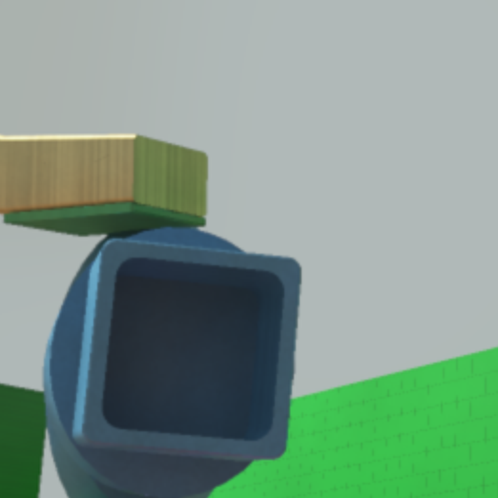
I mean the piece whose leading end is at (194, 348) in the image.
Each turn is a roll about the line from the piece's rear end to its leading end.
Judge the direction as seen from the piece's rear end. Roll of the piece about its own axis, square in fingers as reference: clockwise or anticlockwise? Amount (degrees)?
5 degrees anticlockwise

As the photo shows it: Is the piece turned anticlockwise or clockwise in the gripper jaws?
Clockwise
